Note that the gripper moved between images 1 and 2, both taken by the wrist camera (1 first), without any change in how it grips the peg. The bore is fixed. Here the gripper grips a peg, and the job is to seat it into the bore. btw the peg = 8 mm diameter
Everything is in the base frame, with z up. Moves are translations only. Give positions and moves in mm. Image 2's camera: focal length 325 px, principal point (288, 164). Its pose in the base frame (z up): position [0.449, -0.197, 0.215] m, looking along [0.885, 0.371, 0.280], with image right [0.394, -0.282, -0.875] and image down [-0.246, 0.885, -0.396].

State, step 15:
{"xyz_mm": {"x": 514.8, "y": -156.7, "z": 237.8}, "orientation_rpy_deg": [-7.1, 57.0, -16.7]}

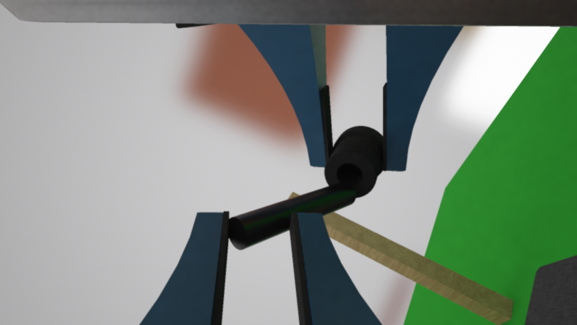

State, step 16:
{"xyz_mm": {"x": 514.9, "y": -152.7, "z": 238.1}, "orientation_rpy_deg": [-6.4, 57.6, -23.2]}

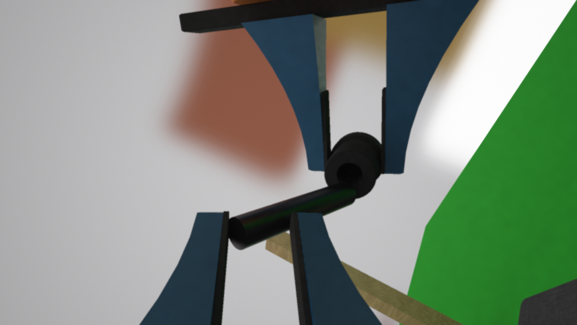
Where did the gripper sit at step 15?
{"x": 514.8, "y": -156.7, "z": 237.8}
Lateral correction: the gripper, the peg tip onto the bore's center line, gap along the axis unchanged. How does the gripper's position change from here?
{"x": -0.1, "y": -5.6, "z": 1.1}
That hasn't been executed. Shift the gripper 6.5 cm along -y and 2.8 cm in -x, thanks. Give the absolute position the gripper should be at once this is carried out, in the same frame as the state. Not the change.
{"x": 486.9, "y": -217.7, "z": 238.1}
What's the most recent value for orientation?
[-6.4, 57.6, -23.2]
